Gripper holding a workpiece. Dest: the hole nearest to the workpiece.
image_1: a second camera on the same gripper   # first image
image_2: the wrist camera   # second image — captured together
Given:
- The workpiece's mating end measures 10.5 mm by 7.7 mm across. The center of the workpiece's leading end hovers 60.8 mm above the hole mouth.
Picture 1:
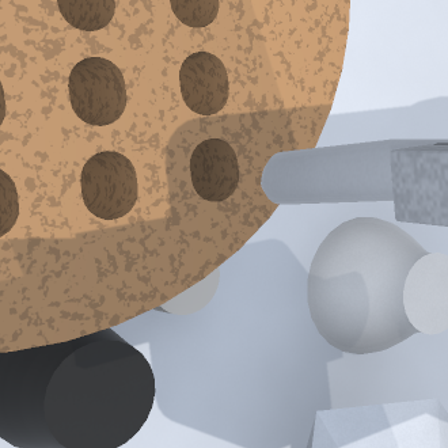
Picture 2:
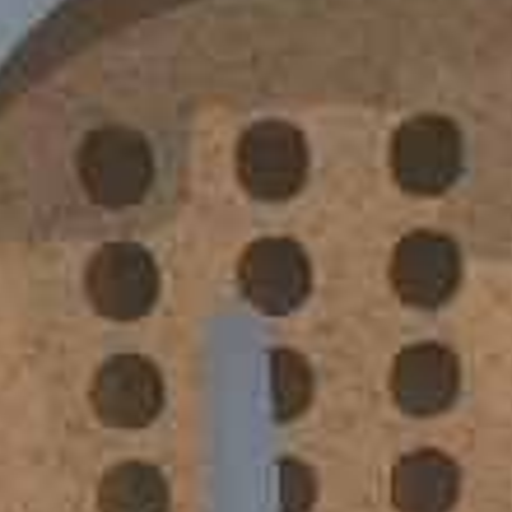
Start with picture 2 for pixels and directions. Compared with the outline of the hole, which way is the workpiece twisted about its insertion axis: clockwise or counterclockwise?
It's twisted clockwise.
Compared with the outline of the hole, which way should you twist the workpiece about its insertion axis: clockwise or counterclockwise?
Twist it counterclockwise.
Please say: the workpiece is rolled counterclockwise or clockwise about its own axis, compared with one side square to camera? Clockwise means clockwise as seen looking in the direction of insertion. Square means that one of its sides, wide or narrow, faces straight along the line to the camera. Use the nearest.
clockwise
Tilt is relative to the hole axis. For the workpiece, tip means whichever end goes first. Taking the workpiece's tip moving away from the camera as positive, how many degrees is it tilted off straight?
-2°
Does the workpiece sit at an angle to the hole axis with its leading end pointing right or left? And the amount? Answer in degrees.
2 deg left
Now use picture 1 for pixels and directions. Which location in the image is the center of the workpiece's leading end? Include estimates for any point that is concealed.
[271, 178]
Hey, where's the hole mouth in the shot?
[109, 185]
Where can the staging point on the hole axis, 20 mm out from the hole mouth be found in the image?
[146, 185]
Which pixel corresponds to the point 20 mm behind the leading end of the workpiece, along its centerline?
[327, 174]
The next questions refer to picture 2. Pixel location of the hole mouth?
[272, 160]
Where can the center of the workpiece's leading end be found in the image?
[231, 318]
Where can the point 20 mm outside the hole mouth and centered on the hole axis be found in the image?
[274, 203]
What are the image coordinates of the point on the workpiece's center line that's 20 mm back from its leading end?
[236, 395]
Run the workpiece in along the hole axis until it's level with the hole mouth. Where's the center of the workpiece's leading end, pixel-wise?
[232, 163]
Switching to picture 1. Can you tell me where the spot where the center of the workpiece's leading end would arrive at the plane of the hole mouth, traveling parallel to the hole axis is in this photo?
[138, 180]
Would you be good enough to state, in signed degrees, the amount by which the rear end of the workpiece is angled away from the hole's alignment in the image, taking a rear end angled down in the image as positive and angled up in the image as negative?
-2°
